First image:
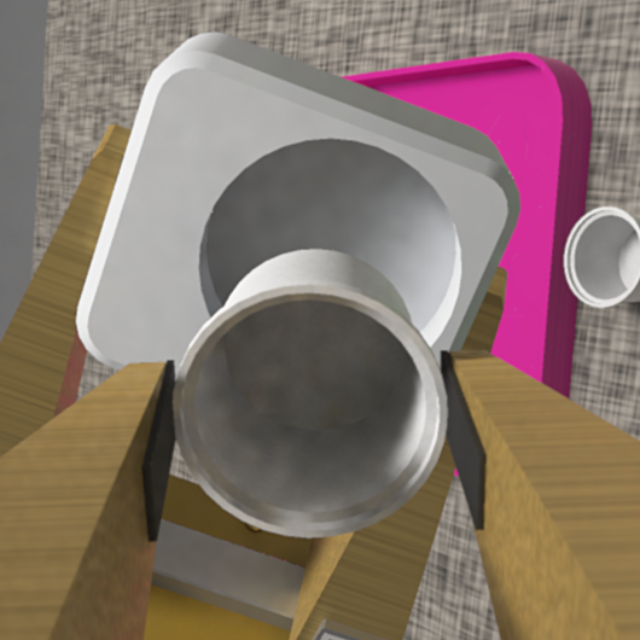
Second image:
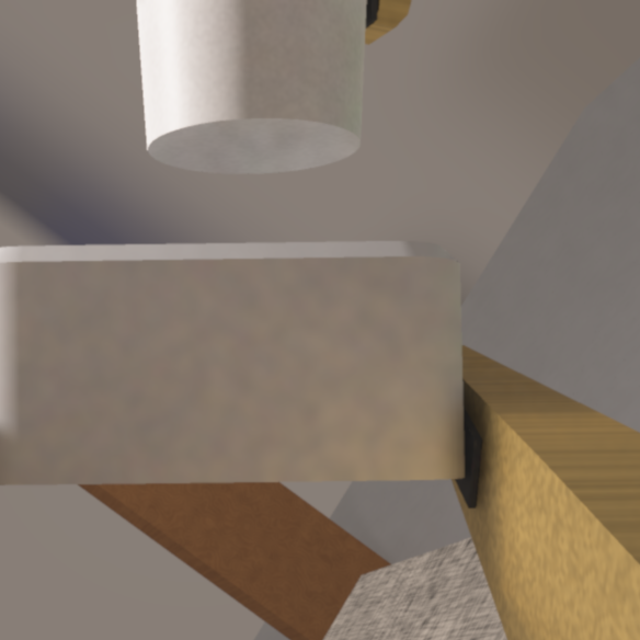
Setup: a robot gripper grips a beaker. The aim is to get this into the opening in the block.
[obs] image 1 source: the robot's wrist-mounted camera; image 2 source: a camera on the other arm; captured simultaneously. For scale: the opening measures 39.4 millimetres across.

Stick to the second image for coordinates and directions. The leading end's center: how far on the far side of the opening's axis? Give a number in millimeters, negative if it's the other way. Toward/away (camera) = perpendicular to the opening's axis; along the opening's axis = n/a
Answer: -6.2
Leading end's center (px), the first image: [315, 344]
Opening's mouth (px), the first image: [329, 270]
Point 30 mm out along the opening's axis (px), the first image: [324, 337]
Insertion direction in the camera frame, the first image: [0.05, -0.39, 0.92]
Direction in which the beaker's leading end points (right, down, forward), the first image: [0.05, -0.39, 0.92]
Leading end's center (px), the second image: [253, 148]
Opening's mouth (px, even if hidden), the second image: [248, 276]
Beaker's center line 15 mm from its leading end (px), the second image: [251, 34]
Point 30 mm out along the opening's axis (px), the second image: [244, 56]
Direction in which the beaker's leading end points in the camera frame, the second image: [0.01, 1.00, -0.04]
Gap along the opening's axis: 15.7 mm
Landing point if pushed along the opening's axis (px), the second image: [255, 269]
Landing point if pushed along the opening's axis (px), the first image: [318, 309]
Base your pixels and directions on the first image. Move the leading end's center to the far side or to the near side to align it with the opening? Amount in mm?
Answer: Near side, 6.2 mm
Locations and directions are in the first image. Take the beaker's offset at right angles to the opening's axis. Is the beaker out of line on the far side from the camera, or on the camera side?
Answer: On the far side from the camera, 6.2 mm.
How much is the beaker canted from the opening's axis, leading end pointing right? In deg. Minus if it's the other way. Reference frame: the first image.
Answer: 0
